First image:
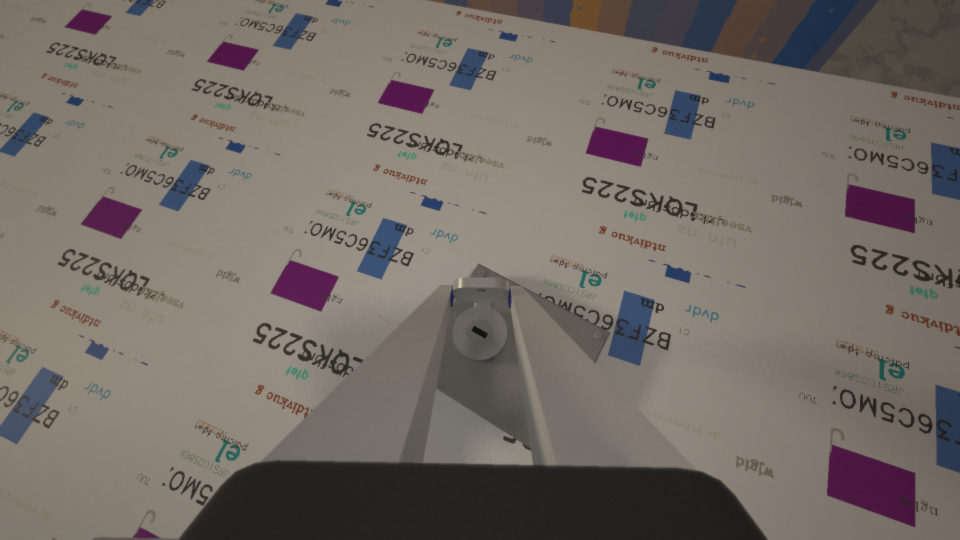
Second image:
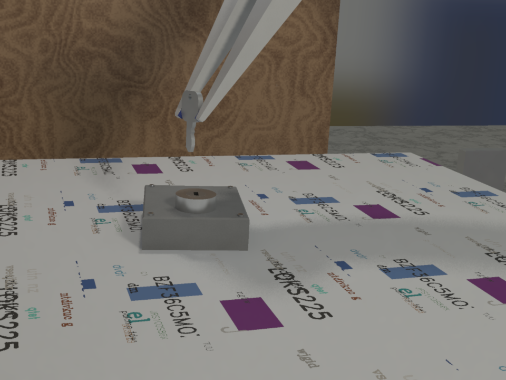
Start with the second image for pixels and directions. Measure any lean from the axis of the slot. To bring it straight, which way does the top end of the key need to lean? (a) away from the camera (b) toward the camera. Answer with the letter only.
b
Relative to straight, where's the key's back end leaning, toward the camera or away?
It's leaning away from the camera.
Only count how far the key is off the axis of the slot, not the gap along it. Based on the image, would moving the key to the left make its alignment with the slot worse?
Yes
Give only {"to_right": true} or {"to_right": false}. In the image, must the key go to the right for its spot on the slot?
{"to_right": true}
